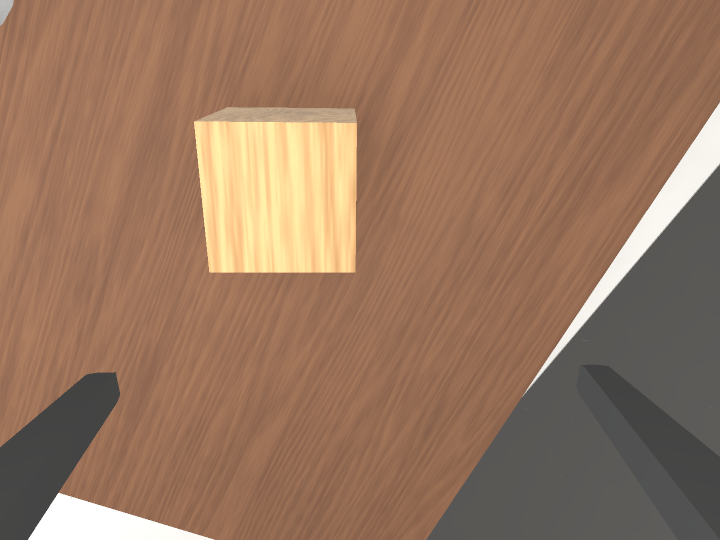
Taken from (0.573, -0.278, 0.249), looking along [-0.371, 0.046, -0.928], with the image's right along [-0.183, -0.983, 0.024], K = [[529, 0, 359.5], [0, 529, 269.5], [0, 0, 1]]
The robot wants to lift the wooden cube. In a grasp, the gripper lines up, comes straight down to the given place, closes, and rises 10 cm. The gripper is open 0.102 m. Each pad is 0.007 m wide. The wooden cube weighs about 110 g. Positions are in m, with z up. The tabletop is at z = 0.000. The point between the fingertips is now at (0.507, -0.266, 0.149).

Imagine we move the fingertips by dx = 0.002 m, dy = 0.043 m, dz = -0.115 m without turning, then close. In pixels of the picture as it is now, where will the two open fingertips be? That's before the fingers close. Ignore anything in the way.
(127, 240) and (368, 237)

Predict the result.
It's held firmly, and lifts cleanly.
